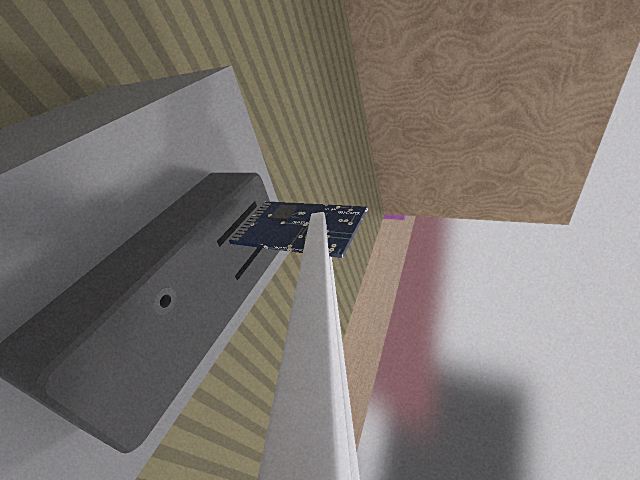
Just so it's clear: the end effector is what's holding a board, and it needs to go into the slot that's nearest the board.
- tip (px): (248, 221)
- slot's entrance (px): (238, 222)
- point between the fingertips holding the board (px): (320, 221)
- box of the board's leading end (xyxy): [228, 201, 266, 243]
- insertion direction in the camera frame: [-0.90, -0.09, 0.43]
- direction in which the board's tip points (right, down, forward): [-0.90, -0.09, 0.43]
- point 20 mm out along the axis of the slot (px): (278, 225)
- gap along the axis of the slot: 7.7 mm
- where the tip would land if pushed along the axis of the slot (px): (233, 219)
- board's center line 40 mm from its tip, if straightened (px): (340, 228)
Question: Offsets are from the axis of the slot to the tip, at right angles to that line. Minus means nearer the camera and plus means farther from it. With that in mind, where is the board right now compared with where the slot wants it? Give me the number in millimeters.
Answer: -3.2 mm
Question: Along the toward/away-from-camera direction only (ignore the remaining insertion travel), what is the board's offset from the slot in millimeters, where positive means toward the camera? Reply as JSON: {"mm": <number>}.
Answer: {"mm": 3.2}
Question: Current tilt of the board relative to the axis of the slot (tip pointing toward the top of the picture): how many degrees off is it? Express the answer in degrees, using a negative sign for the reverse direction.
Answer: 0
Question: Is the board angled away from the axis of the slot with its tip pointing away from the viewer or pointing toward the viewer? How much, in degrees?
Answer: 0°
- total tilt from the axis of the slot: 0°
